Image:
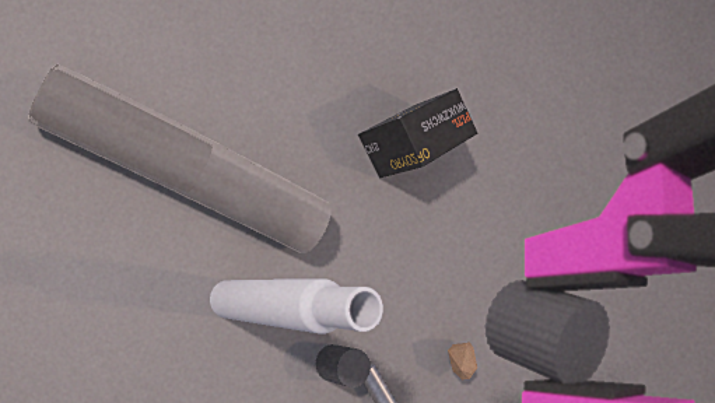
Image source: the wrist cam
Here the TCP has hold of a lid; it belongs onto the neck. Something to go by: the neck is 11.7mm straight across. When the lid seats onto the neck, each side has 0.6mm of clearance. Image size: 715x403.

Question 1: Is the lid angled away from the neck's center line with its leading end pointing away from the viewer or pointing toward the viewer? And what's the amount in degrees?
0 deg

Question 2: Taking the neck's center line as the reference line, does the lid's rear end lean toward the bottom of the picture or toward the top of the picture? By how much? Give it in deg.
down, 12 deg

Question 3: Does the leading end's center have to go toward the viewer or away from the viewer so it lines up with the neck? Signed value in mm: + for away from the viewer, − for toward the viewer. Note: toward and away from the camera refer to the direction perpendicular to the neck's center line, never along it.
-11.9

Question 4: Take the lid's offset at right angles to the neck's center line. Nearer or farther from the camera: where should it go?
nearer
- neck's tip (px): [364, 309]
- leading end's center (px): [513, 319]
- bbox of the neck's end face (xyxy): [345, 287, 383, 331]
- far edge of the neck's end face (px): [383, 310]
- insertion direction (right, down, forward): [-0.45, -0.02, 0.89]
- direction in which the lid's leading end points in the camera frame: [-0.42, -0.22, 0.88]
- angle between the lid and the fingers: 15 deg
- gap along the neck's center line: 41.3 mm
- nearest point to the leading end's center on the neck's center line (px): [475, 317]
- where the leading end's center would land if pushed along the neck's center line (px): [401, 311]
